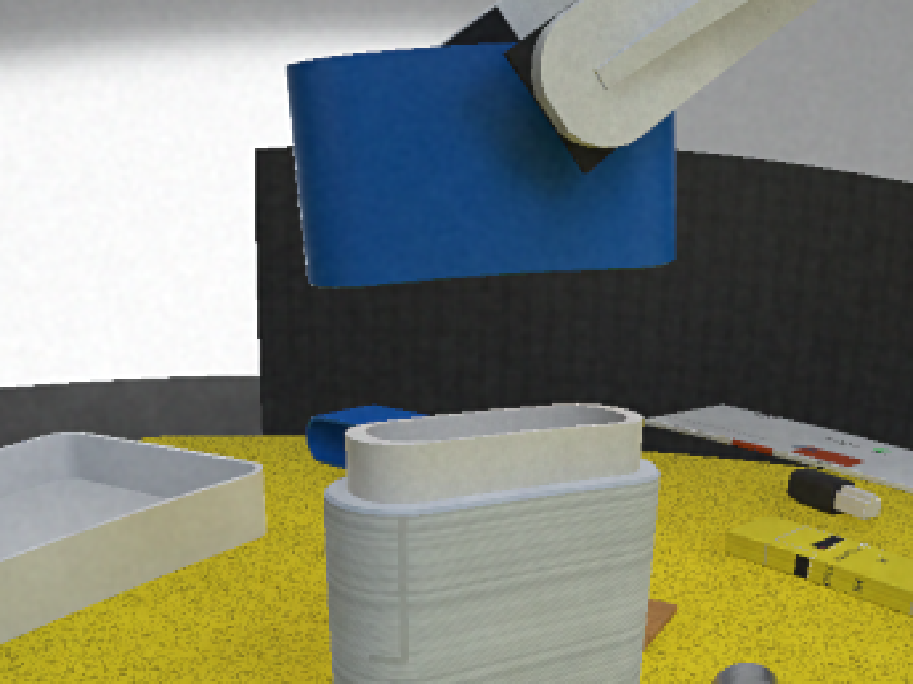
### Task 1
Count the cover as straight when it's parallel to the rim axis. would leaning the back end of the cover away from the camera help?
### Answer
yes
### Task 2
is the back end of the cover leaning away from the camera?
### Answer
no
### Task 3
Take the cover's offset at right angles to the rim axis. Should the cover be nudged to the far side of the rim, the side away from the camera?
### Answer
No
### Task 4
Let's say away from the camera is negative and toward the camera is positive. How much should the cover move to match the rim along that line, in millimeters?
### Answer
+3 mm
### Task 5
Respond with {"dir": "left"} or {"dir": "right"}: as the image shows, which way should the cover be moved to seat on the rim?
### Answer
{"dir": "right"}
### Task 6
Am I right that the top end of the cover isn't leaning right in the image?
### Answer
Yes
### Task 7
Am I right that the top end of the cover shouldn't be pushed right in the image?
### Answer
No
